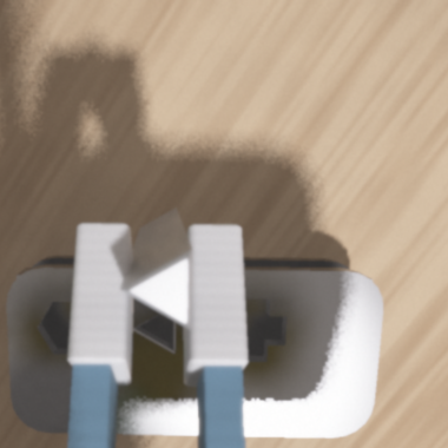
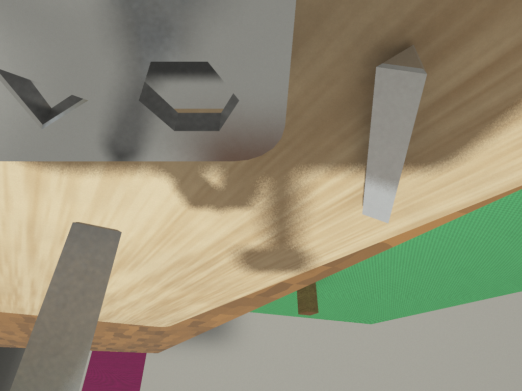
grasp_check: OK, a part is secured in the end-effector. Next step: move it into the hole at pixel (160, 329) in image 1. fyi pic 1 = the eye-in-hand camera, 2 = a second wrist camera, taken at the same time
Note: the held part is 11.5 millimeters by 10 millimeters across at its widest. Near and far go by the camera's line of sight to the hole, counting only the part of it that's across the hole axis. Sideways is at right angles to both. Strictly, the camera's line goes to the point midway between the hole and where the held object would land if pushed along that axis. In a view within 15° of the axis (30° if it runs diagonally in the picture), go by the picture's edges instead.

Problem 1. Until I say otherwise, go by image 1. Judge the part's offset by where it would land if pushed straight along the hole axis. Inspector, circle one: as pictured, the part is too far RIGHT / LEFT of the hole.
Right

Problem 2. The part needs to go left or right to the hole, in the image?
Left

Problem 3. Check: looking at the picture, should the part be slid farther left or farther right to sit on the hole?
Farther left

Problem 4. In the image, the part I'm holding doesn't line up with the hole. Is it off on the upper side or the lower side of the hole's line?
upper

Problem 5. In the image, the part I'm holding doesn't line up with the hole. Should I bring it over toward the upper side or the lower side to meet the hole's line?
lower
